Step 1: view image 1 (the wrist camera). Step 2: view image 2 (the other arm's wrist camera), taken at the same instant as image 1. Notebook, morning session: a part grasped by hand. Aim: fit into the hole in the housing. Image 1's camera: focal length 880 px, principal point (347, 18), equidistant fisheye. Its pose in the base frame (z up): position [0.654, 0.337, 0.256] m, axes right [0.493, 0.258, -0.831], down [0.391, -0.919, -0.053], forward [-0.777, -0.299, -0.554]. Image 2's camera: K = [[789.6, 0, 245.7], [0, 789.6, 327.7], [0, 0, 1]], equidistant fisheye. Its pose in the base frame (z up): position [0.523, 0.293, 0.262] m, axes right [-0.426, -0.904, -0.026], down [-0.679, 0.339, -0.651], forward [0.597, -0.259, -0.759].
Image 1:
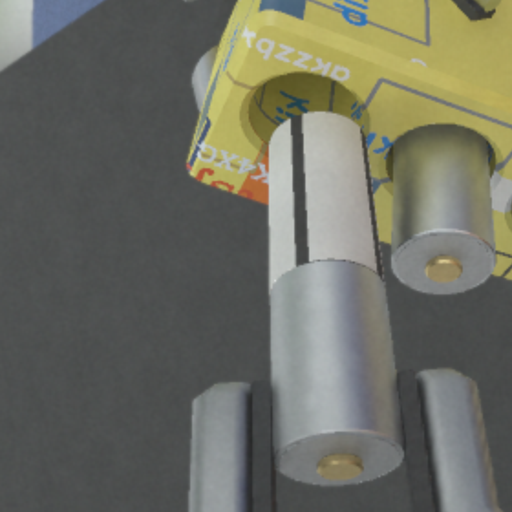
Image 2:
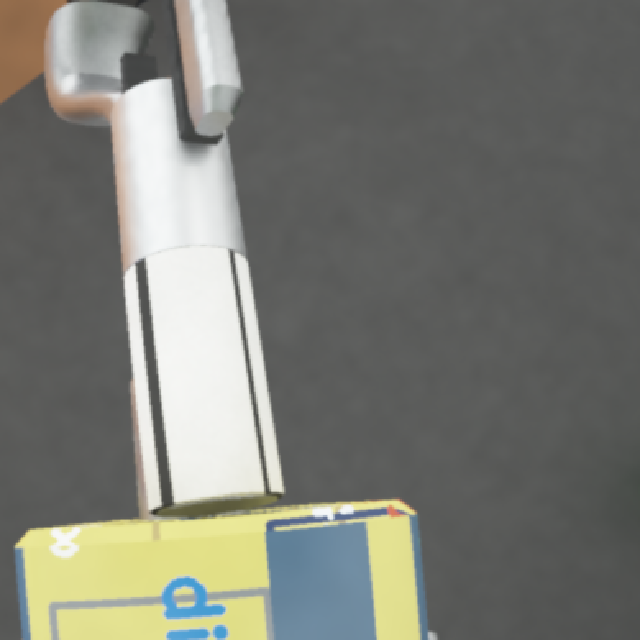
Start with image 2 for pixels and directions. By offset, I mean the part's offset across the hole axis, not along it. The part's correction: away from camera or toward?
Toward the camera.
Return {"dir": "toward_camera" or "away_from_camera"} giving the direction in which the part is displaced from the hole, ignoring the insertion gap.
{"dir": "away_from_camera"}
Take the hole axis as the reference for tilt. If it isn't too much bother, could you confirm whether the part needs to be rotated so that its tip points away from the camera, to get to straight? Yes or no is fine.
Yes
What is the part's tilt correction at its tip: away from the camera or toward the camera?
The tip needs 7° away from the camera.
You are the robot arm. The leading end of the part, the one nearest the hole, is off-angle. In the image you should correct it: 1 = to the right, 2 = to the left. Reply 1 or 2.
2
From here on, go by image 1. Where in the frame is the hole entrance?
(304, 122)
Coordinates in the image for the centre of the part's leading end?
(317, 146)
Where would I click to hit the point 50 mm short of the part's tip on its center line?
(339, 461)
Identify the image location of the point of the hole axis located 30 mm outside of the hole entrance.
(281, 290)
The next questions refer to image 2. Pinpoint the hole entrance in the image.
(190, 519)
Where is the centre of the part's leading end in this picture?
(217, 507)
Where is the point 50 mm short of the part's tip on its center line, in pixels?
(166, 110)
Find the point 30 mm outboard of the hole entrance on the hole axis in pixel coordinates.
(169, 236)
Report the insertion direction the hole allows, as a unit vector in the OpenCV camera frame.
[0.09, 0.97, -0.22]
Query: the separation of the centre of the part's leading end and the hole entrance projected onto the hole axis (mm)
1 mm
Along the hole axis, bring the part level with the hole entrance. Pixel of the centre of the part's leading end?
(218, 516)
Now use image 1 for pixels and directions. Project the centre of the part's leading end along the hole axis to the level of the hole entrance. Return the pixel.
(318, 142)
